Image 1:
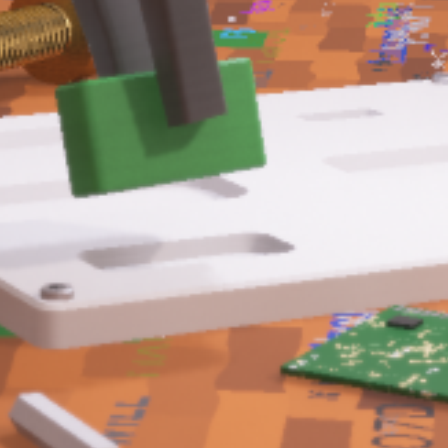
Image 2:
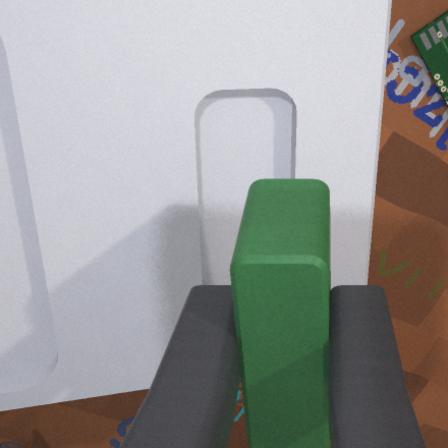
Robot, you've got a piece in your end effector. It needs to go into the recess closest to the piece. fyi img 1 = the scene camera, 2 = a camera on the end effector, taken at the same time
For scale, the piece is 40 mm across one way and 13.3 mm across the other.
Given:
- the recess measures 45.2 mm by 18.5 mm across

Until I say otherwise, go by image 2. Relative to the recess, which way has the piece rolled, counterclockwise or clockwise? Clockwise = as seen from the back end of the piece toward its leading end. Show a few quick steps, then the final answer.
Across its leading end, its midline runs from [260, 274] to [326, 274]
Matched to the recess, that would run from [260, 273] to [326, 276]
So it's rolled about 3° counterclockwise
Final answer: counterclockwise

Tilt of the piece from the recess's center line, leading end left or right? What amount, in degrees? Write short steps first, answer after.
Leading end at [293, 274]
20 mm back along its center line: [284, 357]
If it were straight, that would be at [320, 350]
The difference has a component of 36.4 px left
At about 6.73 px/mm, that's 36.4 / 6.73 = 5.4 mm
Its back end leans asin(5.4 / 20) = 16° that way, so its leading end points right
Final answer: right, 16°

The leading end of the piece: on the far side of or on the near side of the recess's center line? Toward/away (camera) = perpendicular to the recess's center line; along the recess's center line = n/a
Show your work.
Image 2: leading end at [293, 274], recess at [247, 201]
Image 1: leading end at [170, 183], recess at [186, 251]
Let g be the gap along the axis, d the offset away from image 2's camera, and s the offset to the right in image 2
s ≈ 3.6 mm
In image 2 it looks 14.8 mm out along the axis: 0.49 g + 0.87 d - 0.03 s = 14.8
In image 1 it looks 13.5 mm out along the axis: 0.97 g - 0.17 d - 0.18 s = 13.5
Solving: g = 16.0 mm, d = 8.1 mm
Final answer: far side
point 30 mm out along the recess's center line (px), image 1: [188, 106]
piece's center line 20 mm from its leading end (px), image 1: [154, 82]
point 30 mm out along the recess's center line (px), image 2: [276, 294]
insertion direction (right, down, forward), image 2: [-0.27, -0.43, 0.86]
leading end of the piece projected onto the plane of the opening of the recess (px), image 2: [276, 229]
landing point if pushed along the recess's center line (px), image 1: [169, 261]
